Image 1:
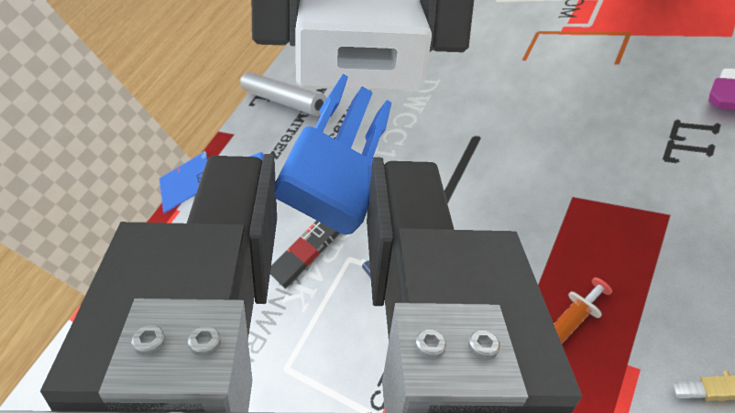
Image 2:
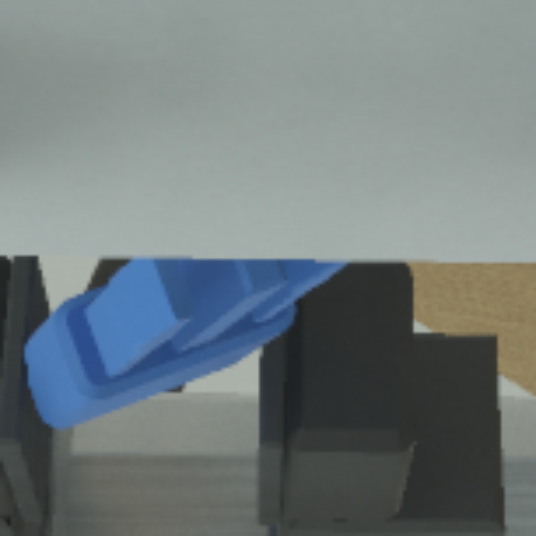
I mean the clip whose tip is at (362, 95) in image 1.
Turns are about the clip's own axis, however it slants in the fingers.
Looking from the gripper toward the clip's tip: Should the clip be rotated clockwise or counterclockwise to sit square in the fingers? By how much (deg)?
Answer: 23.5° counterclockwise
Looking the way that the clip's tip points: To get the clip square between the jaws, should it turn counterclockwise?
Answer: Yes
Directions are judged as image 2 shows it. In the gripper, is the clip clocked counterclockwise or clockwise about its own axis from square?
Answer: Counterclockwise
